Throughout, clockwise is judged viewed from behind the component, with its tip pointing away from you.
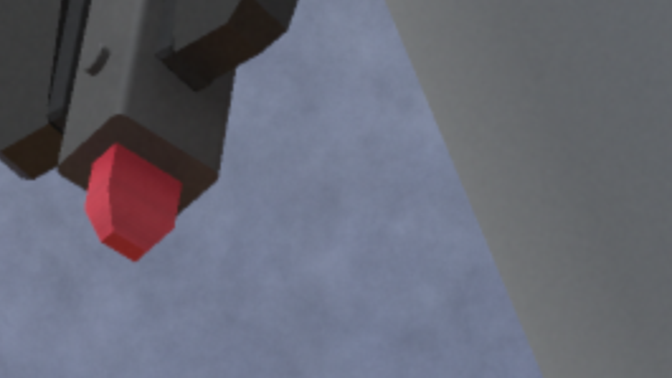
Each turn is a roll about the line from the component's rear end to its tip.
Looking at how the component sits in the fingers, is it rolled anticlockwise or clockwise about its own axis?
Clockwise
